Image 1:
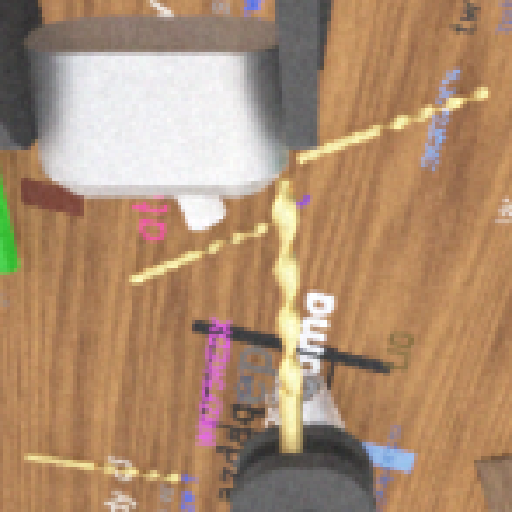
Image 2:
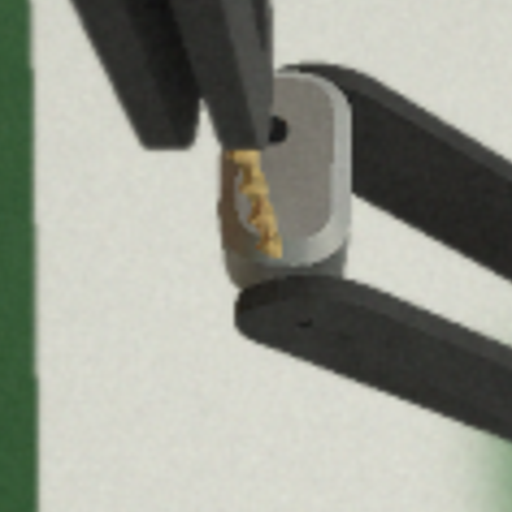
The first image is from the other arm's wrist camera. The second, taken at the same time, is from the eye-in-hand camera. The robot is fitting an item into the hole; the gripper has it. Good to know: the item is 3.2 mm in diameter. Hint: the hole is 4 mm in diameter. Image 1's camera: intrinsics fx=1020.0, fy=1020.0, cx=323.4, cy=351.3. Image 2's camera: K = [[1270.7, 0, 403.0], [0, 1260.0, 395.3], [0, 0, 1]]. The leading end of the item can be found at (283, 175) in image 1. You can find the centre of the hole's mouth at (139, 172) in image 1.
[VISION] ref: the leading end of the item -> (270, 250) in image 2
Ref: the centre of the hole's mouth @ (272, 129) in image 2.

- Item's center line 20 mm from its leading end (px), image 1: (288, 319)
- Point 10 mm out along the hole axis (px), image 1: (147, 251)
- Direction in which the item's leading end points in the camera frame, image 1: [-0.01, -0.81, -0.59]
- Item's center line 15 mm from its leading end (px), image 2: (255, 196)
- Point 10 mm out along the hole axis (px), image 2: (270, 88)
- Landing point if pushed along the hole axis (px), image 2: (270, 251)
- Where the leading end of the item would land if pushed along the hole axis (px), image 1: (283, 173)

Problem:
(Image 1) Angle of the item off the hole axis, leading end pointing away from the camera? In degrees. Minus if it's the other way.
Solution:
-5

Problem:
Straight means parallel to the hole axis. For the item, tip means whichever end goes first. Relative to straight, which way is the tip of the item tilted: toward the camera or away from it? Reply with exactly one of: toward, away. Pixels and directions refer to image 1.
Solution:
toward

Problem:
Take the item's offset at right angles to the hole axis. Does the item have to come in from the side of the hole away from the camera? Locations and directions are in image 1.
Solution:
No

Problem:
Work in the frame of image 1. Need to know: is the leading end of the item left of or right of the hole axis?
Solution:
Right

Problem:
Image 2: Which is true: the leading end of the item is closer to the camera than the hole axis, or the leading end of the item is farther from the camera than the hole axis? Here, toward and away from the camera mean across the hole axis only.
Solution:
Closer

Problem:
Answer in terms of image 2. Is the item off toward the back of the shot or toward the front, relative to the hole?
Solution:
Toward the front
